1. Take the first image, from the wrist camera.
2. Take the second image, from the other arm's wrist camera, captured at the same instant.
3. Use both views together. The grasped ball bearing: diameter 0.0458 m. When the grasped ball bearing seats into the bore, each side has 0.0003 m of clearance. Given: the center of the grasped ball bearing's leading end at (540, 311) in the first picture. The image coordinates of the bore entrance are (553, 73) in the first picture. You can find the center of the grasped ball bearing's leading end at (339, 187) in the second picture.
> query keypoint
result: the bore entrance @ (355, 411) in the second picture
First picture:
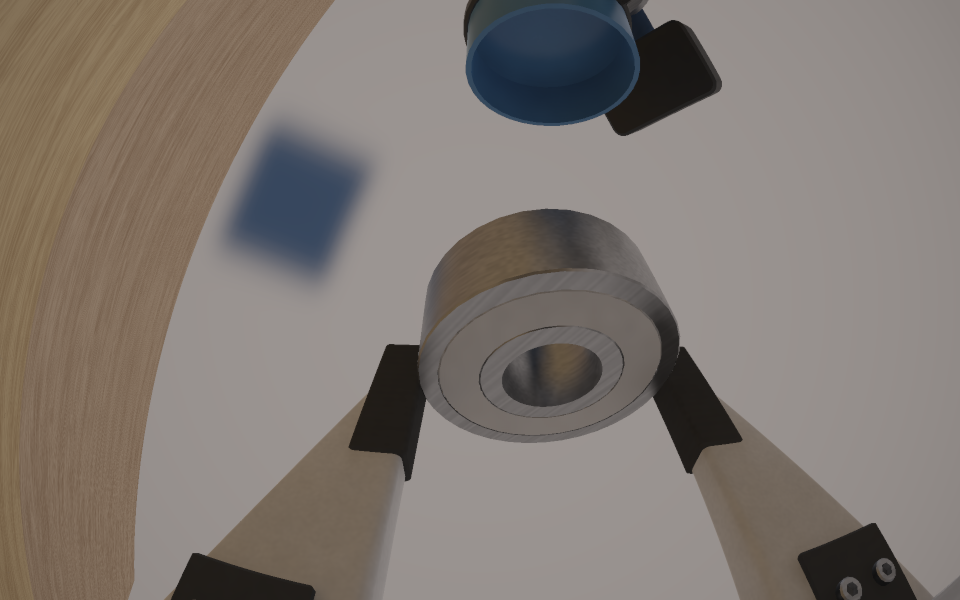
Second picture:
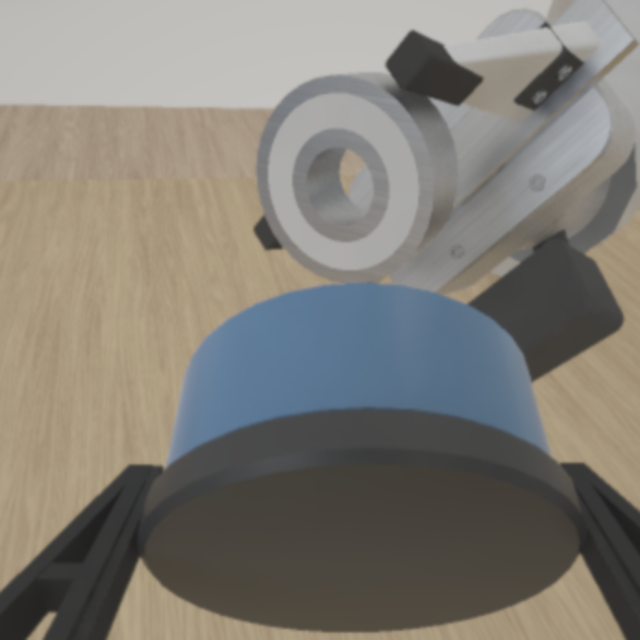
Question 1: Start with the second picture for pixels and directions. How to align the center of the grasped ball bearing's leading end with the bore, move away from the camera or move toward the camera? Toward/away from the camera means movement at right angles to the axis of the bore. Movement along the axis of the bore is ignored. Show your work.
The second picture: leading end at (339, 187), bore at (355, 411)
The first picture: leading end at (540, 311), bore at (553, 73)
Let g be the gap along the axis, d the offset away from the second picture's camera, and s the offset to the right in the second picture
s ≈ -2.0 mm
In the second picture it looks 51.4 mm out along the axis: 0.81 g - 0.59 d - 0.01 s = 51.4
In the first picture it looks -6.2 mm across the axis (right is positive): -0.62 d + 0.79 s = -6.2
Solving: g = 68.9 mm, d = 7.5 mm
=> toward
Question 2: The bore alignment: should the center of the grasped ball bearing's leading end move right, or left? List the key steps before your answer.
Leading end at (339, 187), bore at (355, 411)
Gap along the axis ≈ 69.0 mm
Pushed straight in, it lands at (343, 440)
Its miss has a component of 13.1 px left
Scale that way ≈ 6.61 px/mm
Offset = 13.1 / 6.61 = 2.0 mm
=> right
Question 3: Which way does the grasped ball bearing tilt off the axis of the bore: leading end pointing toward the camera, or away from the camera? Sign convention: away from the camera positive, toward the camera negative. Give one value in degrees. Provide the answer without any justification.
-22
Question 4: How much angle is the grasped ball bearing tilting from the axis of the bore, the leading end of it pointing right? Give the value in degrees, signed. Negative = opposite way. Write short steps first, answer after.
Leading end at (339, 187)
10 mm back along its center line: (358, 179)
If it were straight, that would be at (338, 163)
The difference has a component of 19.2 px right
At about 4.14 px/mm, that's 19.2 / 4.14 = 4.6 mm
Its back end leans asin(4.6 / 10) = 27° that way, so its leading end points left
=> -27
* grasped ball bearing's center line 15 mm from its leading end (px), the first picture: (551, 369)
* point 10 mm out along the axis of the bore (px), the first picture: (556, 98)
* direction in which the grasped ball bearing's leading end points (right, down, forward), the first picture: [-0.01, -0.65, 0.76]
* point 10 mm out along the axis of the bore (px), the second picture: (353, 359)
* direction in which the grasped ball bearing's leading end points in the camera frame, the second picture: [-0.46, 0.45, -0.76]
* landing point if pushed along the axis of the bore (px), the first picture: (529, 63)
